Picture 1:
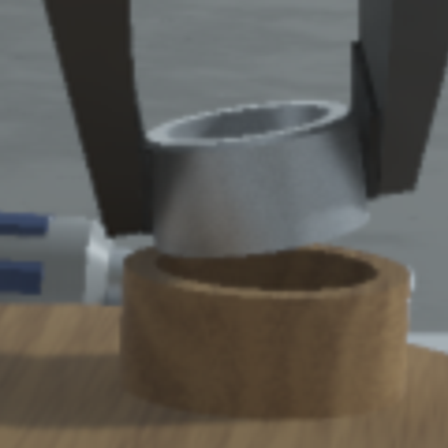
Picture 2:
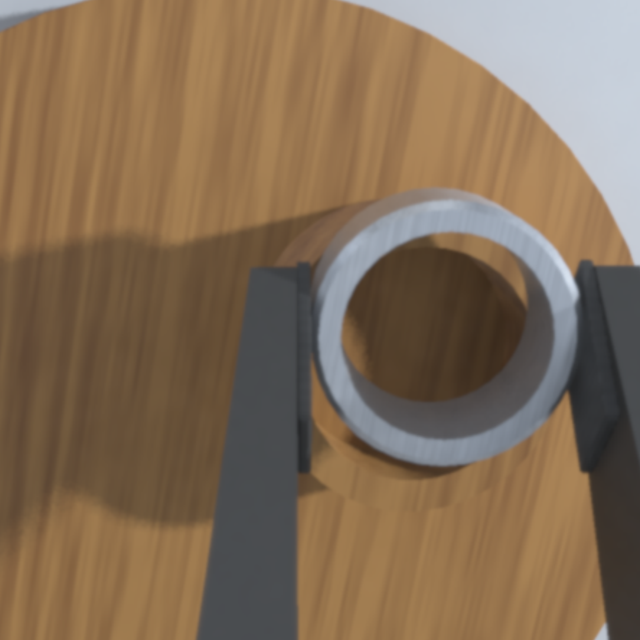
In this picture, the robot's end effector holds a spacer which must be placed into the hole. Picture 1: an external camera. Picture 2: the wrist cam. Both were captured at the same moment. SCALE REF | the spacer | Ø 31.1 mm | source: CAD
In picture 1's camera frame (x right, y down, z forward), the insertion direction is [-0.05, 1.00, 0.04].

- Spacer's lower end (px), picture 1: (262, 230)
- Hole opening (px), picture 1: (267, 267)
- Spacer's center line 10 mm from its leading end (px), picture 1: (253, 162)
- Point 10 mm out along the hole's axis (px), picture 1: (270, 196)
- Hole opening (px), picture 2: (421, 366)
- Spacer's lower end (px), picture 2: (431, 310)
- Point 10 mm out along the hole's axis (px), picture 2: (444, 386)
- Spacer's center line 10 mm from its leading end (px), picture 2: (441, 327)
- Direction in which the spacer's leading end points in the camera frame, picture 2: [0.02, -0.22, 0.98]
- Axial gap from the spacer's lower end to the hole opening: 4 mm
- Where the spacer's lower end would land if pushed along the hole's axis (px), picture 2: (423, 304)
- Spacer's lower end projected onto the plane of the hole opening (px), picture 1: (260, 255)
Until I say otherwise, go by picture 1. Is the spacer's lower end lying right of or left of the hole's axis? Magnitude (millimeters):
1 mm left
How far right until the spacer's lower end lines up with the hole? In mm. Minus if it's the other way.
1
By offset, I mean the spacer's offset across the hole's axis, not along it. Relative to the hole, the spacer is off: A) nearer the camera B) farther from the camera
B
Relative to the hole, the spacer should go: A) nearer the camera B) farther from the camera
A
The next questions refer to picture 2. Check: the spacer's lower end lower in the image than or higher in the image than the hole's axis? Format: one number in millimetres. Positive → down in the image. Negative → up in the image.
-8
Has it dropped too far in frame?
No
